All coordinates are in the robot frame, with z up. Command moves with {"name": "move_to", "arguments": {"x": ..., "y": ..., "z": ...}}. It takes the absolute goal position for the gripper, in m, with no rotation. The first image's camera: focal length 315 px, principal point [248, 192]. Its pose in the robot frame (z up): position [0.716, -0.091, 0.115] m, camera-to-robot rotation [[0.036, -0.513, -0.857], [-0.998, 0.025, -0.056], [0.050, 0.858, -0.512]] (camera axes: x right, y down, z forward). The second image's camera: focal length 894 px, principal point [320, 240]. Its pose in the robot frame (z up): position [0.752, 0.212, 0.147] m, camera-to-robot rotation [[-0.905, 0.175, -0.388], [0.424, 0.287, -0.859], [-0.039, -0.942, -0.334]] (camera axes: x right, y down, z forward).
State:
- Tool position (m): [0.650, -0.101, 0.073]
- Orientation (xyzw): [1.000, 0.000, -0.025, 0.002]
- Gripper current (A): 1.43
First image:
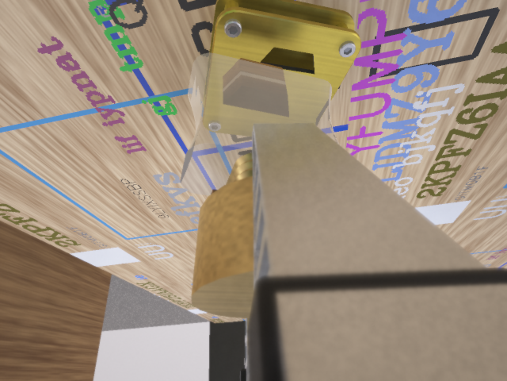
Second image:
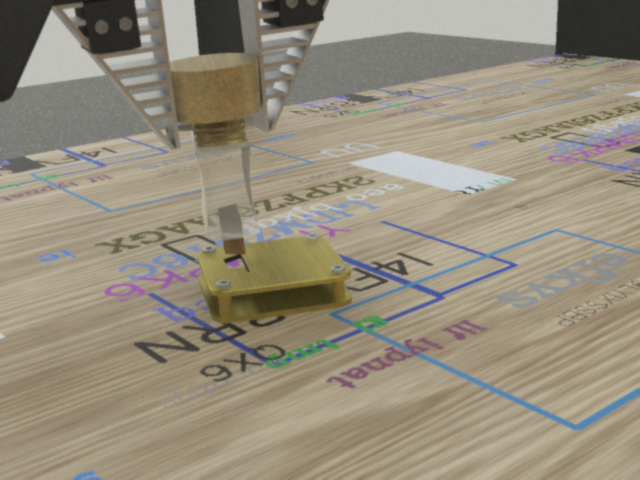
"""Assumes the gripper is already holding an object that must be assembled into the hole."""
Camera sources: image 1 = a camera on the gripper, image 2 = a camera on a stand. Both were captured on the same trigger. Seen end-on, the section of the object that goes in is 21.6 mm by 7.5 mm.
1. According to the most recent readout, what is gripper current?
1.43 A
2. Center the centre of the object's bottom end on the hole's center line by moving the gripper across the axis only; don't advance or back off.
{"name": "move_to", "arguments": {"x": 0.645, "y": -0.114, "z": 0.073}}
